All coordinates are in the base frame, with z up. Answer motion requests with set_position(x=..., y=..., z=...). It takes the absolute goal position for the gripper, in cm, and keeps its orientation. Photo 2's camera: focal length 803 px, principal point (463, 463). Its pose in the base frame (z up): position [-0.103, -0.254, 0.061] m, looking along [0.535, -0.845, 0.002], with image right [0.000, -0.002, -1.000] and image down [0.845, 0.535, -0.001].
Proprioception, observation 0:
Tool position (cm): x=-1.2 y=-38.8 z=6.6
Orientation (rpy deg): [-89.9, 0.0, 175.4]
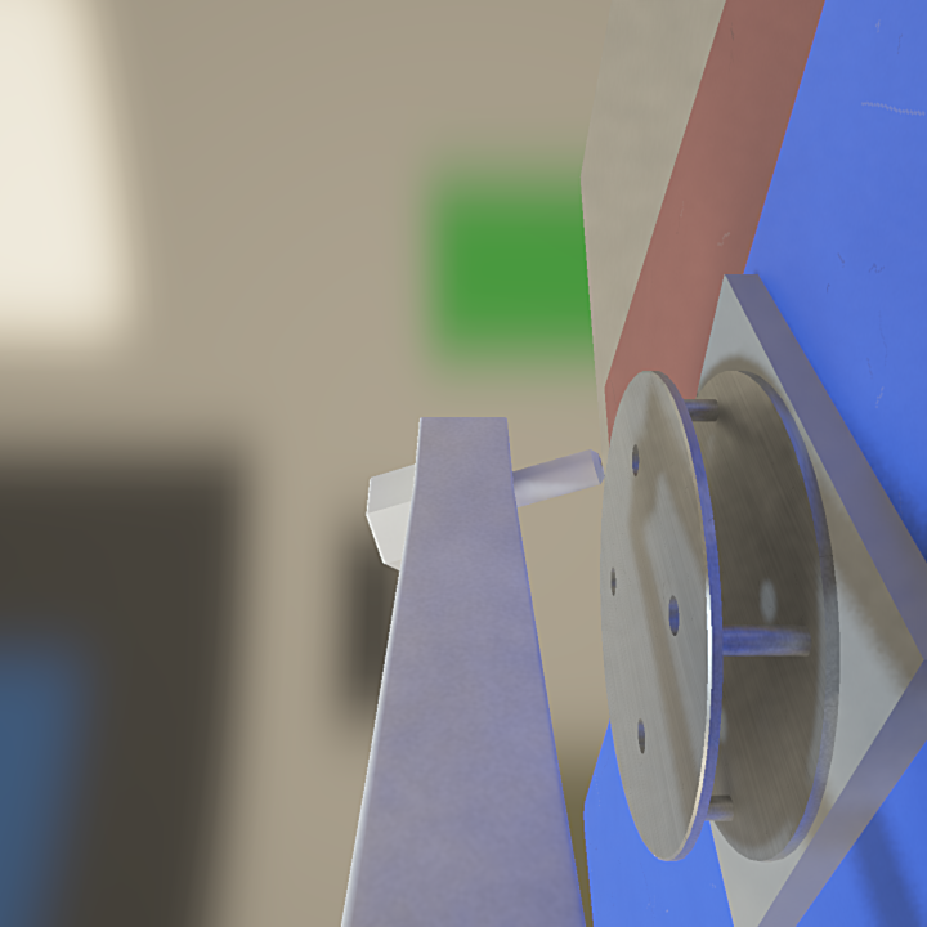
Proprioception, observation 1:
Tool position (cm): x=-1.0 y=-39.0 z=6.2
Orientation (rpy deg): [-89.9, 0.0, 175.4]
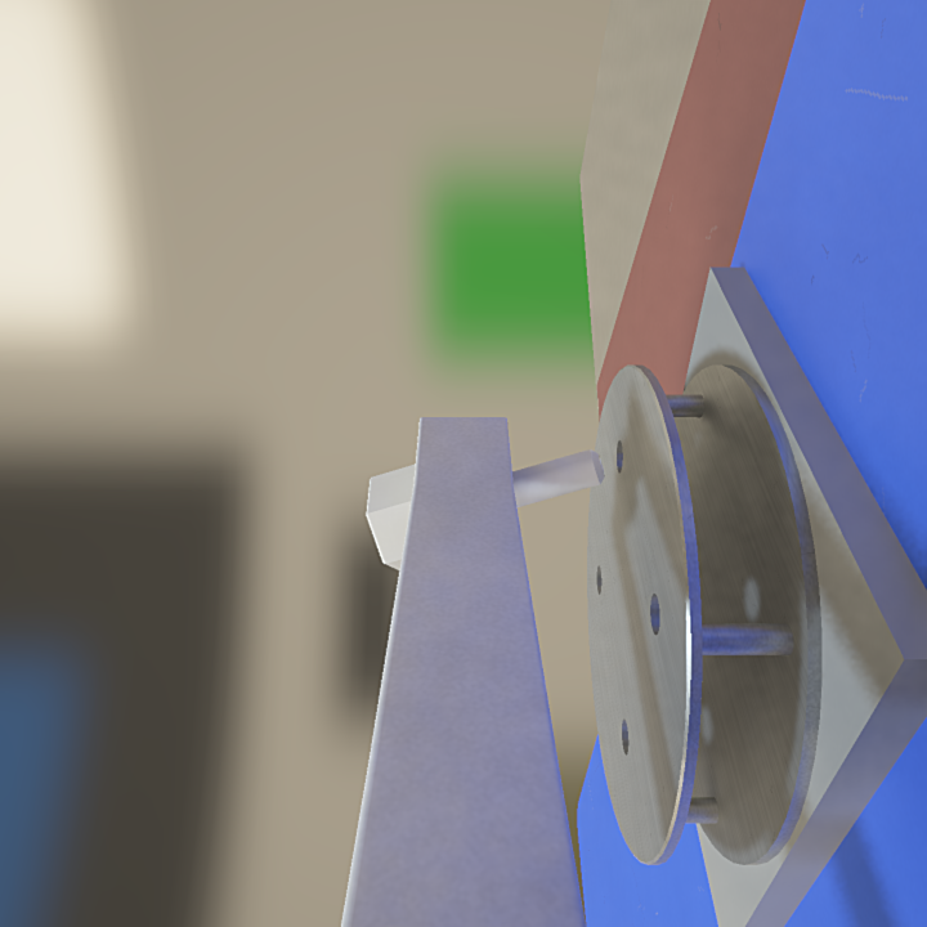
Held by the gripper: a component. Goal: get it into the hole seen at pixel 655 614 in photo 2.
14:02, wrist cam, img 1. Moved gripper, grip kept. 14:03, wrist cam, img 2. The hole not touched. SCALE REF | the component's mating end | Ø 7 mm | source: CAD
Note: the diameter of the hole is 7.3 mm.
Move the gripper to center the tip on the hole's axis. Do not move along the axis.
set_position(x=0.7, y=-36.7, z=6.2)

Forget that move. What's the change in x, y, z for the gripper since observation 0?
x=0.2 y=-0.2 z=-0.4
